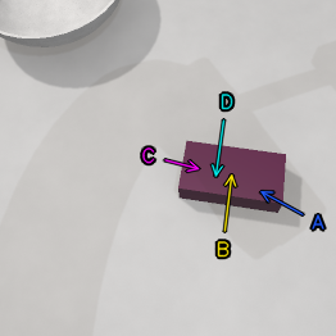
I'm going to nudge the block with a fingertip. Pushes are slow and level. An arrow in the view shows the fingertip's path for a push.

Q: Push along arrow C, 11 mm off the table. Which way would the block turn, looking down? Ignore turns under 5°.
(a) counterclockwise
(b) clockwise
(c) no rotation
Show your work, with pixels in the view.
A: The push goes from (165, 160) to (198, 168).
In the view, it goes mostly right.
The center of mass is at (231, 176).
The push's line passes through the center of mass.
Pushing right, through the center of mass, slides it with almost no turn.
Answer: c
